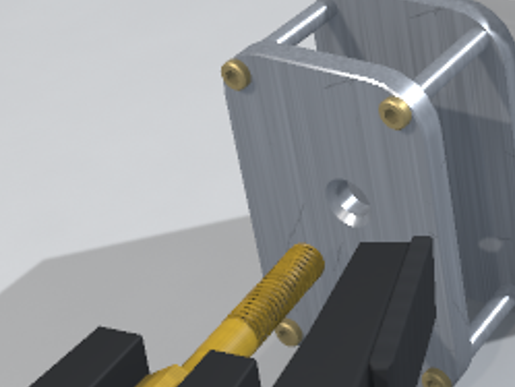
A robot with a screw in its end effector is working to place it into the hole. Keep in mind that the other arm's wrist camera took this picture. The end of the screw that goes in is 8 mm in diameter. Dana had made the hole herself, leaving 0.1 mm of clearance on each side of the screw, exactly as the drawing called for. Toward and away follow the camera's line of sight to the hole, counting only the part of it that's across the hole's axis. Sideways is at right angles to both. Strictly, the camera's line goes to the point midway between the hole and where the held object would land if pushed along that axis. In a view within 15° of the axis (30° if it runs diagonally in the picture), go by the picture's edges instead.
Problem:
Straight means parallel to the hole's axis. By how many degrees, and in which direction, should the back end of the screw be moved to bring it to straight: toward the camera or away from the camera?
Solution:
11°, away from the camera
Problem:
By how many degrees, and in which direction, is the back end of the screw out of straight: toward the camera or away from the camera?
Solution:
11°, toward the camera
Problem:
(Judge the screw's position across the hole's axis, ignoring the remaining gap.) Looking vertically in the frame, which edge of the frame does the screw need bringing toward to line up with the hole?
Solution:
The top edge
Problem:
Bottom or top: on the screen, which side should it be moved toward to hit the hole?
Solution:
top
